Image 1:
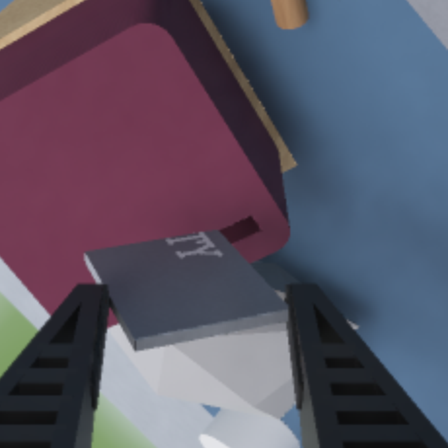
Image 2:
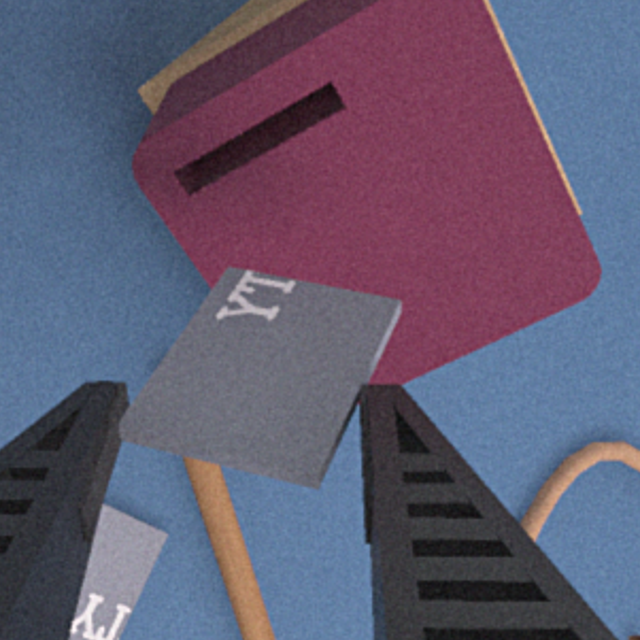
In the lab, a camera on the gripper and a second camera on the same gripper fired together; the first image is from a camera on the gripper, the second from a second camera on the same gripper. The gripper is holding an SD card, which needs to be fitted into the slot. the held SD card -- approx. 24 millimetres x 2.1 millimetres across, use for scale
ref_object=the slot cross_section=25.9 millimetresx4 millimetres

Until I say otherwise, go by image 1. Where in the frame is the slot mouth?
[198, 250]
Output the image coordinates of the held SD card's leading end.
[152, 245]
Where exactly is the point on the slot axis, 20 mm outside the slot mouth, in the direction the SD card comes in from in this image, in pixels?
[198, 314]
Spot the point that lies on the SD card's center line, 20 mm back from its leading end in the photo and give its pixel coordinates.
[188, 294]
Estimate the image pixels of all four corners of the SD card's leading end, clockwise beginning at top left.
[84, 250], [217, 228], [217, 239], [85, 262]
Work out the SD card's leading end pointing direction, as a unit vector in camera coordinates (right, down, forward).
[-0.32, -0.39, 0.86]
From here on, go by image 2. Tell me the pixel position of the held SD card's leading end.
[313, 288]
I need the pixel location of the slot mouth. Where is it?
[257, 141]
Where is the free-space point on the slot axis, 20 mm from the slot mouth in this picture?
[246, 194]
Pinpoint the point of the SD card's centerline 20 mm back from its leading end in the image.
[255, 387]
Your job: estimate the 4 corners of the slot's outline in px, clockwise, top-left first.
[172, 173], [331, 81], [345, 107], [188, 196]
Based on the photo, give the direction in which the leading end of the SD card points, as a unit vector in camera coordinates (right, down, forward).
[0.33, -0.67, 0.67]
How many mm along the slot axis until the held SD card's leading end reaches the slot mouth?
17.8 mm
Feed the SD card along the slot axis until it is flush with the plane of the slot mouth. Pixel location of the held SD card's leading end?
[315, 233]
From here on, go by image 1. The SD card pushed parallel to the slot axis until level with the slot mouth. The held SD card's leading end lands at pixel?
[155, 191]
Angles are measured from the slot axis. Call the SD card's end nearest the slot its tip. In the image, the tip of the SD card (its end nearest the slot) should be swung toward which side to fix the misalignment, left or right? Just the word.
right
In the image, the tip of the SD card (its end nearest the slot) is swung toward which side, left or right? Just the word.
left
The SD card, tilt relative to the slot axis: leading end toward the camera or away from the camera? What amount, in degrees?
away, 12 deg
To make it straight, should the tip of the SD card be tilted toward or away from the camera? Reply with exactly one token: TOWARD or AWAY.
TOWARD
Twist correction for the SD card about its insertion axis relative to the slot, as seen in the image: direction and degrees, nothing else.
counterclockwise 30°
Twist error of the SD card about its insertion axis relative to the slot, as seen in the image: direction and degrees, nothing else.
clockwise 30°
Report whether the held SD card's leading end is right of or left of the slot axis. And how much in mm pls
left, 8.6 mm
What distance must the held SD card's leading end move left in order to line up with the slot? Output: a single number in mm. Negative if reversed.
-8.6
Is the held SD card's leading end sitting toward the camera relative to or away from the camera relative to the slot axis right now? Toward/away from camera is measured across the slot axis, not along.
toward
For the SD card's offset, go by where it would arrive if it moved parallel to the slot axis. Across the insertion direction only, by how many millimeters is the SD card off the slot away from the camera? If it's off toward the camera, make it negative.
-13.4 mm
